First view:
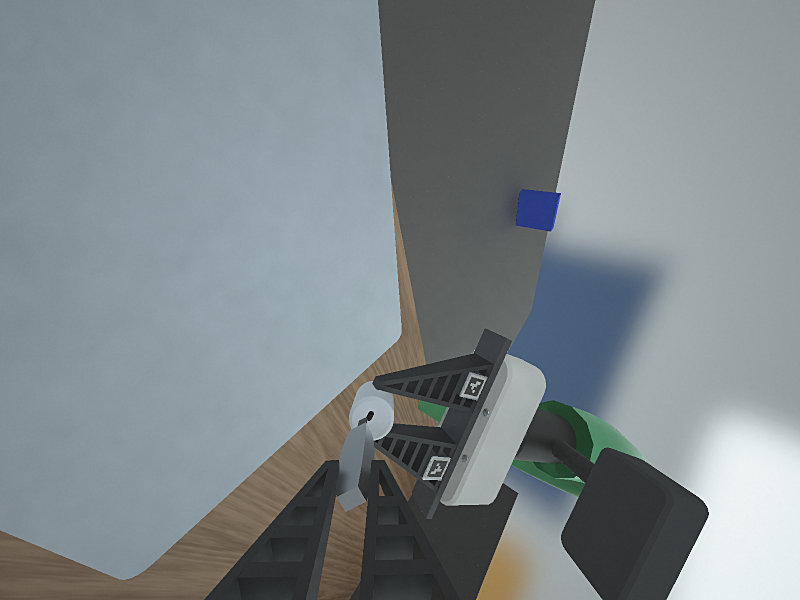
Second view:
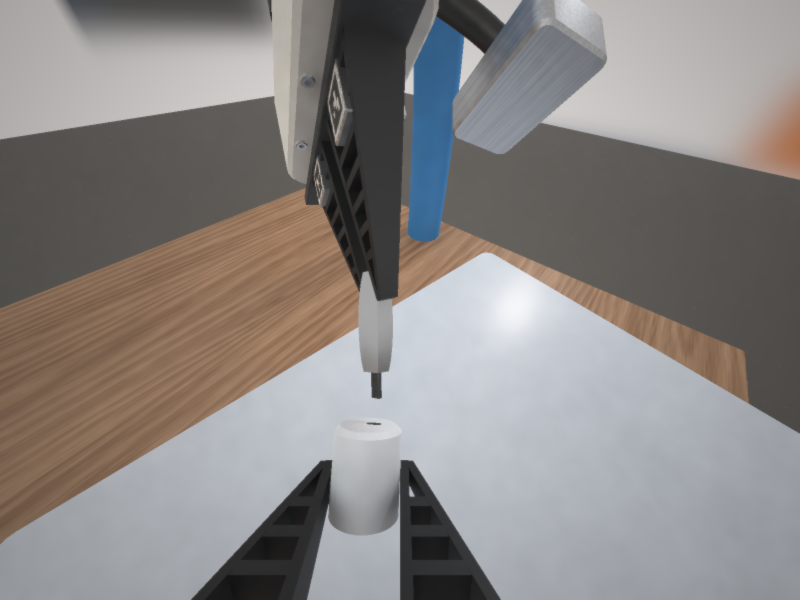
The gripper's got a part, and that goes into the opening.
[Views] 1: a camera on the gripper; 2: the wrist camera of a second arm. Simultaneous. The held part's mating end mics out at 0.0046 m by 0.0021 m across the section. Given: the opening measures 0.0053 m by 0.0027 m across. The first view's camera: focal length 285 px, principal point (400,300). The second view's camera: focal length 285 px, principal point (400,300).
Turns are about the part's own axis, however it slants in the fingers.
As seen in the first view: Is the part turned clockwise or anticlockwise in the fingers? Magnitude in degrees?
27 degrees anticlockwise
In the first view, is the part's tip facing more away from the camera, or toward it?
Away
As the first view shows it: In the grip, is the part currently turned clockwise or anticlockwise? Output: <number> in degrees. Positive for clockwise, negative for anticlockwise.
-27
